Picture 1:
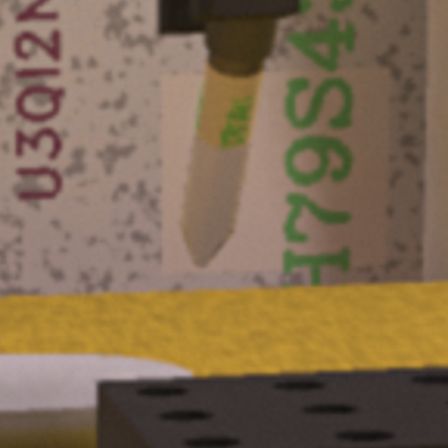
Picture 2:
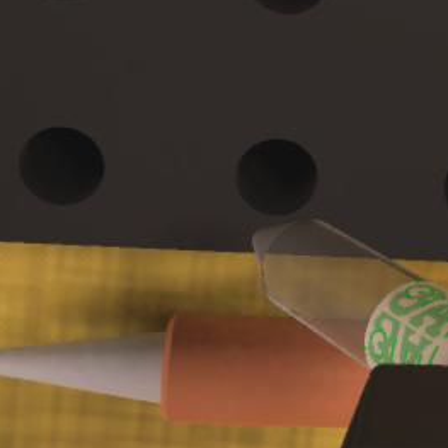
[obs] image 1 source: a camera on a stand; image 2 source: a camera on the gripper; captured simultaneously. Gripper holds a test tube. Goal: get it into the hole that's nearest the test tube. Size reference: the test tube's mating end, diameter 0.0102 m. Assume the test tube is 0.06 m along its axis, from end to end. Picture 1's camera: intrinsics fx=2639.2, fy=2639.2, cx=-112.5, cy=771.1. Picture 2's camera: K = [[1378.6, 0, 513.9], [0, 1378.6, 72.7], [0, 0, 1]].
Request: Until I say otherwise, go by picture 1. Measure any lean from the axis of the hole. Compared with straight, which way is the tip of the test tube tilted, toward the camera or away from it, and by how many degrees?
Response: Away from the camera, 31°

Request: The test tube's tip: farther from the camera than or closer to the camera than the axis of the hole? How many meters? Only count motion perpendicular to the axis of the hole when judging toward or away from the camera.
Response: farther, 0.001 m

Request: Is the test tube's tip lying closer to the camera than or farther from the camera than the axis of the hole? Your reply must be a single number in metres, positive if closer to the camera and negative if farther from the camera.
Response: -0.001

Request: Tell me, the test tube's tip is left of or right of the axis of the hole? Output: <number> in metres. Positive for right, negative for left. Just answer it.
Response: 0.003

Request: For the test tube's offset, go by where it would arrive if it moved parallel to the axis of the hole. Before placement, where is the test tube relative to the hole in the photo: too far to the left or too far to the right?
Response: It's too far to the right.

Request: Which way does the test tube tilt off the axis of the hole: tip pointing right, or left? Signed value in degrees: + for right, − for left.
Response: -8
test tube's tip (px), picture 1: (200, 263)
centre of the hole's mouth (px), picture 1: (185, 415)
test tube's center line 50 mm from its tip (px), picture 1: (241, 31)
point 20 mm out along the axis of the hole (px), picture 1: (185, 309)
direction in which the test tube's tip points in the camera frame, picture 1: [-0.05, 0.65, 0.76]
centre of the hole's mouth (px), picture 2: (276, 177)
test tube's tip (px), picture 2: (262, 239)
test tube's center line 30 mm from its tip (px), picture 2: (412, 333)
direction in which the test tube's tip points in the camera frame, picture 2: [-0.62, -0.21, 0.75]
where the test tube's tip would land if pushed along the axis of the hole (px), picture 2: (275, 157)
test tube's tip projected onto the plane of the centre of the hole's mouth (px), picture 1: (199, 414)

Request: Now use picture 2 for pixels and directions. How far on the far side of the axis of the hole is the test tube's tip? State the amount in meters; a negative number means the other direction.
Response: -0.003

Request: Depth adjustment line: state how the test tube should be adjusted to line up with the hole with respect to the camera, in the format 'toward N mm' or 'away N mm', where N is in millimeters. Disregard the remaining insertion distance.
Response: away 3 mm
